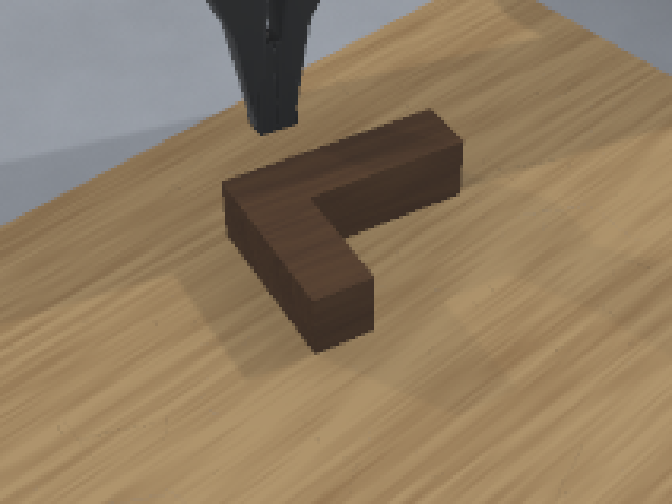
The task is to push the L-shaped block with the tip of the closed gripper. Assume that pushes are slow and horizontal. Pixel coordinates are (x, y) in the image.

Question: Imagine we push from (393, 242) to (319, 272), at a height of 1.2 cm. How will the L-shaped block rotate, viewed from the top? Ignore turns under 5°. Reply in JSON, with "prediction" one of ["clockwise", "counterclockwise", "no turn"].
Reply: {"prediction": "clockwise"}
